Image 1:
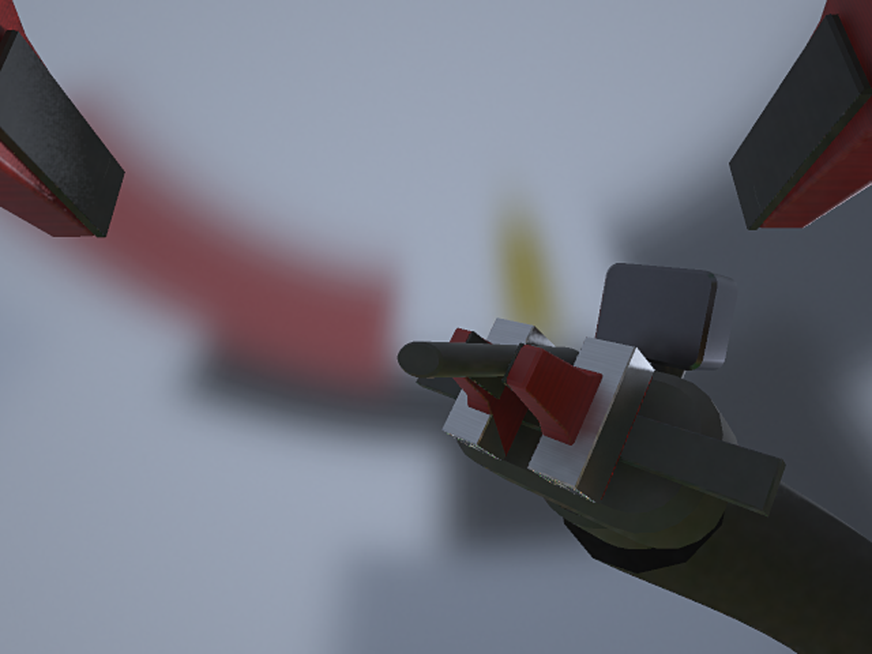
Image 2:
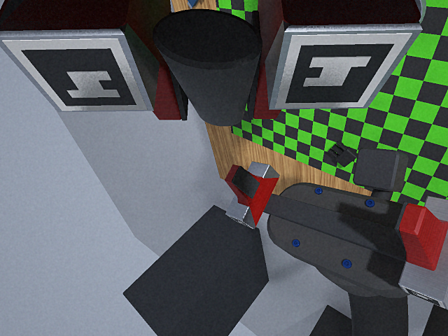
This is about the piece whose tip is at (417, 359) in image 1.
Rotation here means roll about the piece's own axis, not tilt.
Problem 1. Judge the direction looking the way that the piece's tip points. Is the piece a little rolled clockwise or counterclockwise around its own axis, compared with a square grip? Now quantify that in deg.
Clockwise, 7.9 degrees
